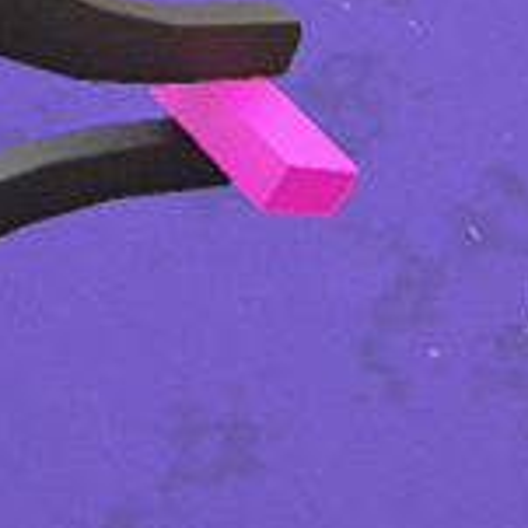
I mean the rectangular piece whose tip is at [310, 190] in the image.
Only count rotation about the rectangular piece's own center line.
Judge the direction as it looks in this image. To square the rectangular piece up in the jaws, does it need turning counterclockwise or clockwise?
counterclockwise
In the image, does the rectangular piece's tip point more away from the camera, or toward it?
toward
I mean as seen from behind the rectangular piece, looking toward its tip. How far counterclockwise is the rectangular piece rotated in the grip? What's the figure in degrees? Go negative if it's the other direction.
+11
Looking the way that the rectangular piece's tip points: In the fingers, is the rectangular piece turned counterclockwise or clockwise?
counterclockwise
